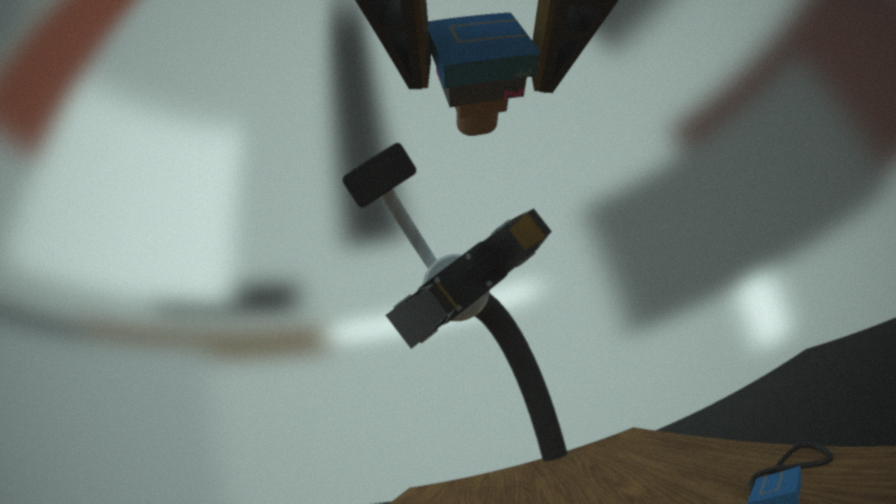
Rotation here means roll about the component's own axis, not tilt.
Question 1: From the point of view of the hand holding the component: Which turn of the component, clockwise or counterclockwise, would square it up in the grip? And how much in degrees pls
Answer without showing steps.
15 degrees clockwise
